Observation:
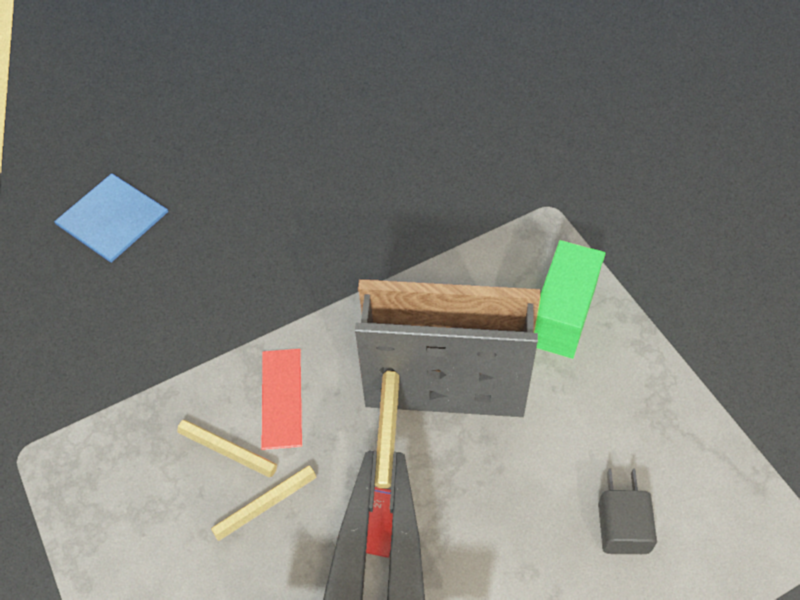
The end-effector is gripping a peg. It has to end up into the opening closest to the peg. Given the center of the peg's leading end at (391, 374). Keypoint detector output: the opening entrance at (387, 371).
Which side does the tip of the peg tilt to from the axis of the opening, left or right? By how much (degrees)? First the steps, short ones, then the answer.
Tip at (391, 374)
50 mm back along its center line: (384, 463)
If it were straight, that would be at (382, 461)
The difference has a component of 2.8 px right
At about 2.0 px/mm, that's 2.8 / 2.0 = 1.4 mm
Its tail end leans asin(1.4 / 50) = 2° that way, so its tip points left
Answer: Left, 2 degrees

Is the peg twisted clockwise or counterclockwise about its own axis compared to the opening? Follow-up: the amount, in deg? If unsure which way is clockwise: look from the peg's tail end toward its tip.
Can't tell exactly from this view: somewhere between 8 degrees clockwise and 21 degrees counterclockwise. A closer look or another angle would help.

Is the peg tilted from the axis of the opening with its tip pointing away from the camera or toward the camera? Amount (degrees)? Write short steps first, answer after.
Tip at (391, 374)
50 mm back along its center line: (384, 463)
If it were straight, that would be at (382, 461)
The difference has a component of 1.6 px away from the camera
At about 0.8 px/mm, that's 1.6 / 0.8 = 2.0 mm
Its tail end leans asin(2.0 / 50) = 2° that way, so its tip points toward the camera
Answer: Toward, 2 degrees

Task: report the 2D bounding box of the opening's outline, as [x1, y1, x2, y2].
[379, 367, 395, 375]

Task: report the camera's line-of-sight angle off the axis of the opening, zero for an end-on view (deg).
61 degrees

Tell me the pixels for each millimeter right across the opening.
1.9

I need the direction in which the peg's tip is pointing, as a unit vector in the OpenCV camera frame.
[0.06, -0.86, 0.51]

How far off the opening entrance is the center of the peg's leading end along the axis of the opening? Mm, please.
0.3 mm

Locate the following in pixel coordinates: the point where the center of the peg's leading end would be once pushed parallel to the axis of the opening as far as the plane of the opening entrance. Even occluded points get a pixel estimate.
(391, 373)

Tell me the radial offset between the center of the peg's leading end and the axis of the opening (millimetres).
2.9 mm
